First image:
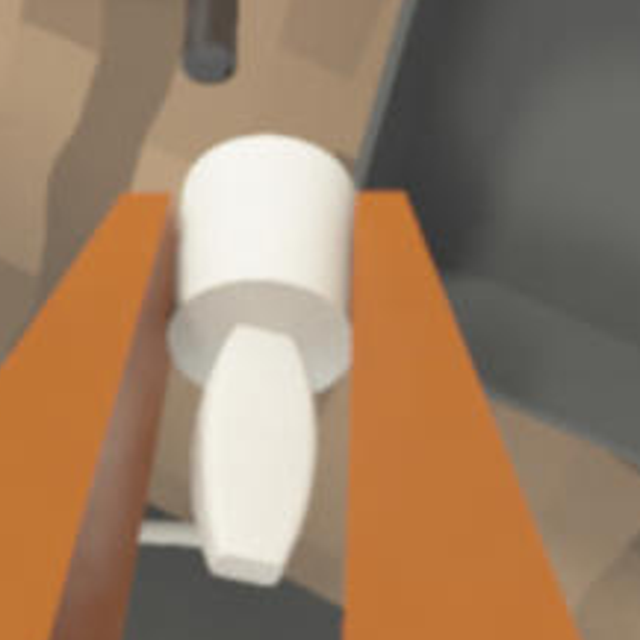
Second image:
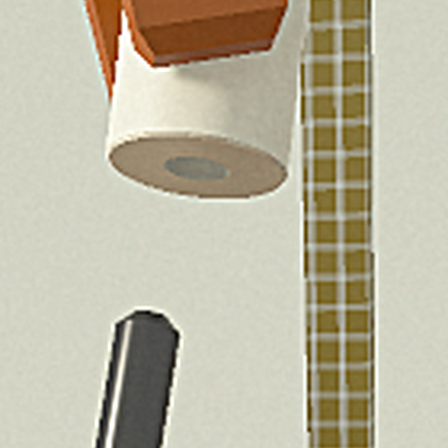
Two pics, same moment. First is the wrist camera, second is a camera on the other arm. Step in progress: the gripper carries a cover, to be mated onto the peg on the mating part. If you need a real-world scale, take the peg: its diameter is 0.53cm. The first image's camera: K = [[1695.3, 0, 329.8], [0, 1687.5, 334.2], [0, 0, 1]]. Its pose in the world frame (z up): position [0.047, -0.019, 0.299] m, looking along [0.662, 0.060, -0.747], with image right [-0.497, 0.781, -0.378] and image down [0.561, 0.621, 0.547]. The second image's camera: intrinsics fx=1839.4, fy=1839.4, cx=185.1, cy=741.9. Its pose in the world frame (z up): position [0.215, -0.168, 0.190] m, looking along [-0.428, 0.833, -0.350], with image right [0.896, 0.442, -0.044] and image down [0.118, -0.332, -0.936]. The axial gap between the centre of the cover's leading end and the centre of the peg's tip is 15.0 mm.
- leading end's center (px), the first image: [270, 199]
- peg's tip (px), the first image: [208, 73]
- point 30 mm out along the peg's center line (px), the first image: [198, 313]
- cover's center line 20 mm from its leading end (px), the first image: [259, 367]
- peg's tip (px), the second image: [150, 316]
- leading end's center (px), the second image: [196, 168]
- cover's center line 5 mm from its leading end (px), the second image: [203, 110]
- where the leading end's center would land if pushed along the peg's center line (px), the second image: [167, 340]
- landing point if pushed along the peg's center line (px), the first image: [271, 87]
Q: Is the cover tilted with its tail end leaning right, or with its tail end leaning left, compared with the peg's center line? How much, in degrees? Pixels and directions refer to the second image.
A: 2° left
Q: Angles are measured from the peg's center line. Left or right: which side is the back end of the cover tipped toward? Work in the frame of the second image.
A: Left
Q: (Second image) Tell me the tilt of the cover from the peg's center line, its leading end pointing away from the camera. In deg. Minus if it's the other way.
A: 2
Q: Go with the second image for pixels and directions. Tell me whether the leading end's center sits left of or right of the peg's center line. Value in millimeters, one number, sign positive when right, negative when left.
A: 1.7
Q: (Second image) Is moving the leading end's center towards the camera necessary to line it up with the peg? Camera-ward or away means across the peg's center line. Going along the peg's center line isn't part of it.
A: yes
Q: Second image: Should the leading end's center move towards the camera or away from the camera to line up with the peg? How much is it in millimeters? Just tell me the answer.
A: 5.9 mm towards
